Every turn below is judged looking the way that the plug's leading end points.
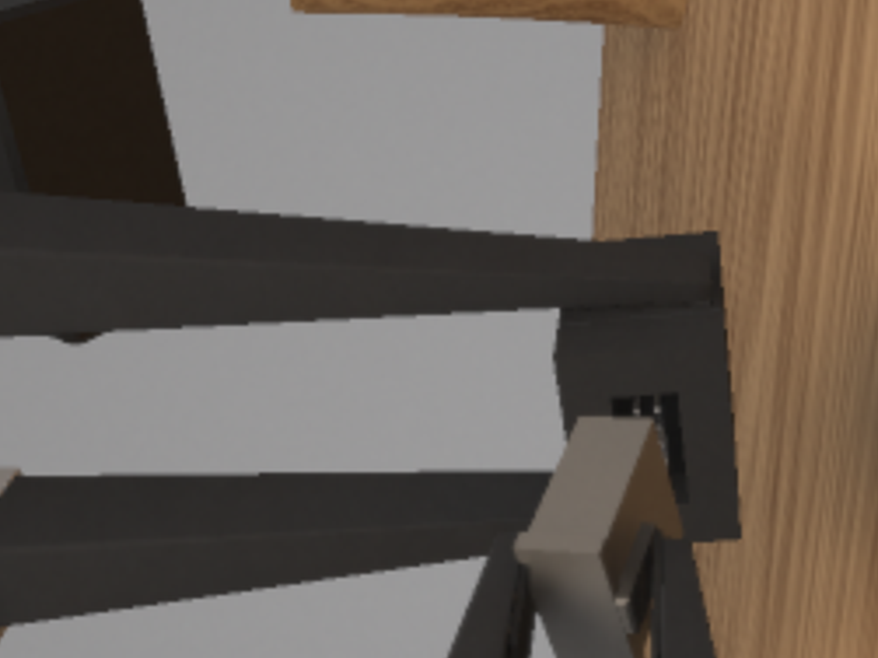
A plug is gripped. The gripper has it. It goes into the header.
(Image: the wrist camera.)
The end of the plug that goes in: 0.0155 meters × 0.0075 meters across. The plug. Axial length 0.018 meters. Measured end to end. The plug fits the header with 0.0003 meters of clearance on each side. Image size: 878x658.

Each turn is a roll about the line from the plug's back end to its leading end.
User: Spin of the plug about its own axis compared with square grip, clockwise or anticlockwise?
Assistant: Anticlockwise
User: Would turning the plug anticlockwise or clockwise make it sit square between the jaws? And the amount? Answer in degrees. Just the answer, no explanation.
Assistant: Clockwise, 14°
